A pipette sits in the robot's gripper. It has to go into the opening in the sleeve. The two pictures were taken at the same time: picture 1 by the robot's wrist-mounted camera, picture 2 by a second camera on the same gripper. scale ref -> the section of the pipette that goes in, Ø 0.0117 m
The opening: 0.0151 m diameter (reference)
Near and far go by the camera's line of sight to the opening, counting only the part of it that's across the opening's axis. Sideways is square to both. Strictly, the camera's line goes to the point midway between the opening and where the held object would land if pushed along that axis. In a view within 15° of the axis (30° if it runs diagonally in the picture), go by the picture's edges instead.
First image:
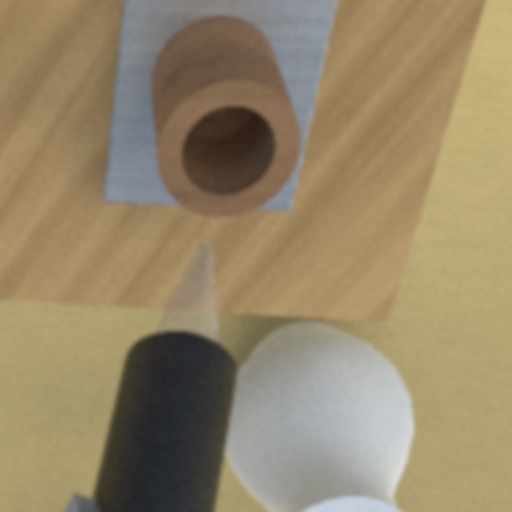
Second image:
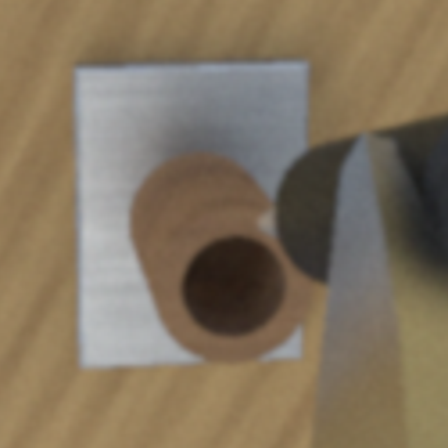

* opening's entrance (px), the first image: [228, 151]
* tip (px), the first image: [204, 248]
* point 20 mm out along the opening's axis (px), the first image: [239, 203]
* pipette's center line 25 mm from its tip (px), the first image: [181, 361]
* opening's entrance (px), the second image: [234, 287]
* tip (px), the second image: [267, 223]
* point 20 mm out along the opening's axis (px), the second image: [259, 335]
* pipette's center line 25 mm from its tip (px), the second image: [337, 215]
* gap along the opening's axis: 10.5 mm
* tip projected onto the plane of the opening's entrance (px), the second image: [252, 203]
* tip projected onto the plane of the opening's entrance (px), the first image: [200, 220]

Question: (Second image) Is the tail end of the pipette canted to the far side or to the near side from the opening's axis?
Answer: near side

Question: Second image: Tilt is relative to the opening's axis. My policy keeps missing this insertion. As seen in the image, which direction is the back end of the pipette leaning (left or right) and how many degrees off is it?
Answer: Right, 17 degrees

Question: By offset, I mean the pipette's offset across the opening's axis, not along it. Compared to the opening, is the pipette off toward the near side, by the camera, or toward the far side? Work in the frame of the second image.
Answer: Toward the near side, 9.1 mm.

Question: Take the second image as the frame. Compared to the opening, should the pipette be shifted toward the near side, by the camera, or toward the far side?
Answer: Toward the far side, 9.1 mm.

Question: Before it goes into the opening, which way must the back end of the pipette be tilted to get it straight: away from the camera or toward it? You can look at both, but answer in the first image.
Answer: The back end must be tilted 14° toward the camera.

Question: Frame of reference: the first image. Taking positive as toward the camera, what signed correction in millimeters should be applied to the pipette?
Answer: +10.7 mm
